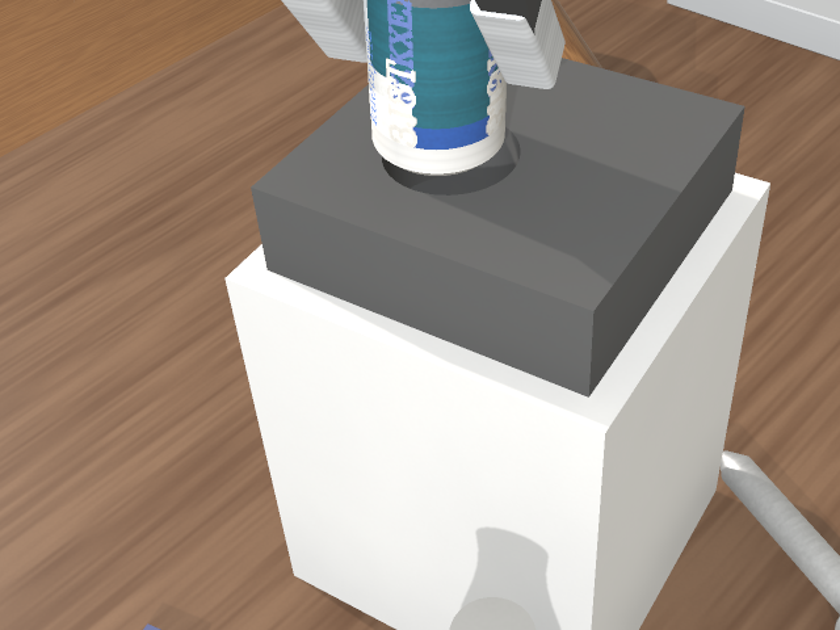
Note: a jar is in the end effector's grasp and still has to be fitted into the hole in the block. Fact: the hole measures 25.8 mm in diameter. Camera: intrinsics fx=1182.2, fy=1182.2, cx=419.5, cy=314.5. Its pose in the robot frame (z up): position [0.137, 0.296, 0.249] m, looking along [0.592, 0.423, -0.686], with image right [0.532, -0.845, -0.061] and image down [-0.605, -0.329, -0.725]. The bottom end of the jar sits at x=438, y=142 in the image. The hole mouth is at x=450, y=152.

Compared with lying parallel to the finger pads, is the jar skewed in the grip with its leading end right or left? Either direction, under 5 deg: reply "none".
none
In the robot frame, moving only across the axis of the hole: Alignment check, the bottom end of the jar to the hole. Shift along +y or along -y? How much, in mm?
-y, 2.3 mm
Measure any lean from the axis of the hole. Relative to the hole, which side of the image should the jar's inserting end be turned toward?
Right
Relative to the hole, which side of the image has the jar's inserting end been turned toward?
Left
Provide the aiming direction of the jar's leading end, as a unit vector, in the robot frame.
[-0.01, 0.04, -1.00]
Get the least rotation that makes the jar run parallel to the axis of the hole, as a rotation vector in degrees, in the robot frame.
[-2, -1, 0]
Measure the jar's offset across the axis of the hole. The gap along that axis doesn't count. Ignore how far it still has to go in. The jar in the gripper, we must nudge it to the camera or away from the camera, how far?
To the camera, 1.0 mm.
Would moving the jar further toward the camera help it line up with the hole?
Yes
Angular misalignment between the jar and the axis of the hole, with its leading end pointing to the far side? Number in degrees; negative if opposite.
1
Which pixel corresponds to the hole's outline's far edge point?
x=448, y=113
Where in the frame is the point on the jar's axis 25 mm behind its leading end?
x=436, y=22
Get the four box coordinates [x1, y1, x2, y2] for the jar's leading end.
[383, 111, 493, 175]
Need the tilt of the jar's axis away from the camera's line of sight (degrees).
54 deg
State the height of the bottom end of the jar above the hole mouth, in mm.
1.7 mm
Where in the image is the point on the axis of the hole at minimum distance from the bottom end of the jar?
x=450, y=144
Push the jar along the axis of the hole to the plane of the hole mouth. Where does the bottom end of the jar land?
x=439, y=150
